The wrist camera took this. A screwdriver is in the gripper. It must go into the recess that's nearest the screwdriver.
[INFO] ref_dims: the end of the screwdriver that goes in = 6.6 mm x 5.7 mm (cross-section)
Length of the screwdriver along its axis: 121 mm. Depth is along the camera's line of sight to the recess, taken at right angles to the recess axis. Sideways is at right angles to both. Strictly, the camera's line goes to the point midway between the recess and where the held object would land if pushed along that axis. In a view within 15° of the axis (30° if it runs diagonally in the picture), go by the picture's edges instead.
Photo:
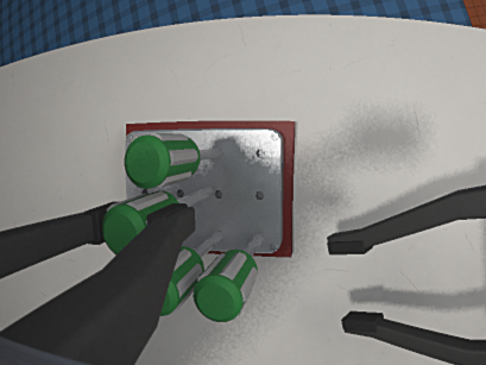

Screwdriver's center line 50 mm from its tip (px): (182, 203)
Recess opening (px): (218, 194)
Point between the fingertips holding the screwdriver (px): (148, 217)

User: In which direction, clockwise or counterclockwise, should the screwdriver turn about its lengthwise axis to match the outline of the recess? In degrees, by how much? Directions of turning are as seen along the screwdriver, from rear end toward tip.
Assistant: Hard to tell from this view: somewhere between 17° clockwise and 16° counterclockwise. A closer look or another angle would help.
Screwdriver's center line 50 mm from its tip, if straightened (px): (182, 202)

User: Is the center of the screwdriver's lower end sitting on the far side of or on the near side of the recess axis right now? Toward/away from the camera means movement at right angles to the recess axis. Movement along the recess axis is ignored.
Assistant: Far side

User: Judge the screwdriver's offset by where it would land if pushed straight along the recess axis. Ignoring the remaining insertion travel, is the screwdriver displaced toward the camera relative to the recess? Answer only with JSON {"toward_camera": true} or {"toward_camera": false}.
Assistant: {"toward_camera": false}
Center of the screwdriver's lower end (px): (209, 191)

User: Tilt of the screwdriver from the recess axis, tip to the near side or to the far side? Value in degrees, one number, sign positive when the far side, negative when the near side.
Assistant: 0

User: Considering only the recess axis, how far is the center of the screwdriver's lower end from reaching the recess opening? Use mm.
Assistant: Unclear from this far: probably 0 to 26 mm. A closer look would help.

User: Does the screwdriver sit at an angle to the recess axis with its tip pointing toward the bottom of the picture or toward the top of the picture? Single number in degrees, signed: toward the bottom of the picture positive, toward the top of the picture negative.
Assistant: 0
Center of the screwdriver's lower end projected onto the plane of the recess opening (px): (211, 190)
